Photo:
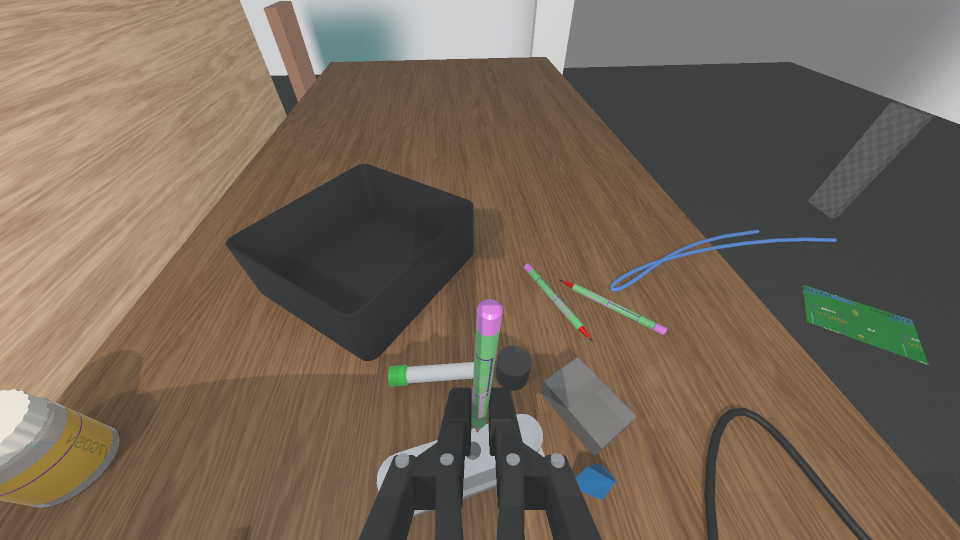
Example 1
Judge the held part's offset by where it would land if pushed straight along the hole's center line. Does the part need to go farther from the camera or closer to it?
Farther from the camera, by 1.2 mm.
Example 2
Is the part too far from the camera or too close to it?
Too close to the camera, by 1.2 mm.
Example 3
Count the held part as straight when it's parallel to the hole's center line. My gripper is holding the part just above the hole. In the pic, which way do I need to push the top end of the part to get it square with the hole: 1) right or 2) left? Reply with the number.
2
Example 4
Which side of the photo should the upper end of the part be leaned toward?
The left.
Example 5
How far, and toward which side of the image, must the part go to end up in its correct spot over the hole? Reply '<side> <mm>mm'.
left 2.9mm
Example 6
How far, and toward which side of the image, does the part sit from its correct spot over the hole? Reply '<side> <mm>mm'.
right 2.9mm
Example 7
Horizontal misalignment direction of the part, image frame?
right
